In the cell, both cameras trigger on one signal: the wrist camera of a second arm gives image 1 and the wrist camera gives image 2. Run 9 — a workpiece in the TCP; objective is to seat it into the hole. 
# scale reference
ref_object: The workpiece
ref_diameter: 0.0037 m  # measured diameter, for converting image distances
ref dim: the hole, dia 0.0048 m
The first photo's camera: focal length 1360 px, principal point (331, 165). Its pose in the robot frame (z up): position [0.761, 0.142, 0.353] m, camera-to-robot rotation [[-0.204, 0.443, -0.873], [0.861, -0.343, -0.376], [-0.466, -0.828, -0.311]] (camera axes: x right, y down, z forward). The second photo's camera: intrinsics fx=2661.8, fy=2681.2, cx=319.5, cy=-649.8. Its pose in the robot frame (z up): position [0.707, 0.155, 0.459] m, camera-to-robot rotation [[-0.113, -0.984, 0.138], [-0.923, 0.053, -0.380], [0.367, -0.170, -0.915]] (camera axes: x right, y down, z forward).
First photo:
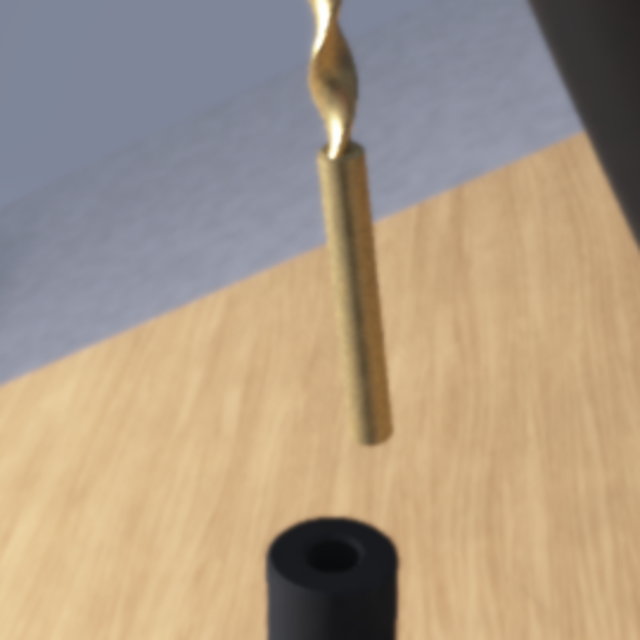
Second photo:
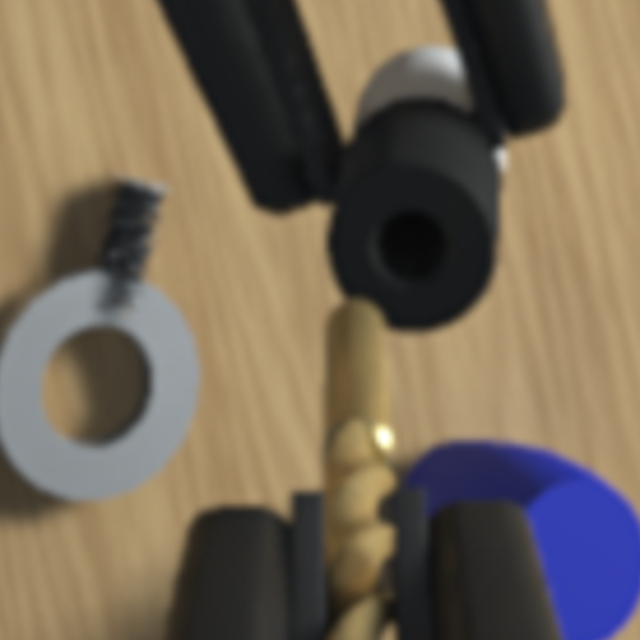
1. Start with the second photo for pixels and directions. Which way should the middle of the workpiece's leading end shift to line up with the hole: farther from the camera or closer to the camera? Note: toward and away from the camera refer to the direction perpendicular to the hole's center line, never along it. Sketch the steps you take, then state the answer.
The second photo: leading end at (354, 329), hole at (411, 247)
The first photo: leading end at (372, 435), hole at (332, 552)
Let g be the gap along the axis, d the offset away from the second photo's camera, and s the offset to the right in the second photo
s ≈ -2.8 mm
In the second photo it looks 5.3 mm out along the axis: 0.31 g + 0.95 d + 0.02 s = 5.3
In the first photo it looks 9.6 mm out along the axis: 0.81 g + 0.52 d + 0.28 s = 9.6
Solving: g = 11.6 mm, d = 1.8 mm
So: Closer

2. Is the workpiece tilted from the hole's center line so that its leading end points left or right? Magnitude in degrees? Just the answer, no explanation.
Left, 3°

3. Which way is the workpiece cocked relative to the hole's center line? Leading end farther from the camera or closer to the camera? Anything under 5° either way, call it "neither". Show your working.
If it were straight, the workpiece would be seen about 20° from end-on
It's seen about 13° from end-on
Its tail end leans 20 - 13 = 7° closer to the camera, so its leading end points farther from the camera
So: Farther
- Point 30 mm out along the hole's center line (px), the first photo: (333, 238)
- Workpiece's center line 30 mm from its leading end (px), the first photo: (336, 111)
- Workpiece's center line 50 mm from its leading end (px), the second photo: (361, 610)
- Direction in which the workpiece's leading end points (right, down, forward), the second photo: [0.01, 0.12, 0.99]
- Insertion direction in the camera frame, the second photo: [0.08, 0.01, 1.00]
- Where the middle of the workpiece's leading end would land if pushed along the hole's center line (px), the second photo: (366, 268)
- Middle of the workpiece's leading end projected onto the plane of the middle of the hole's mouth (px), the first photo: (370, 550)

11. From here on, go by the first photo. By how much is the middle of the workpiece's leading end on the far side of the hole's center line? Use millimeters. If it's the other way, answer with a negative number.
0.4

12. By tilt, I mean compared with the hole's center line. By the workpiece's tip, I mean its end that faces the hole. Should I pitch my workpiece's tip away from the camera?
No.

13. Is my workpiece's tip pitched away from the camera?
Yes.
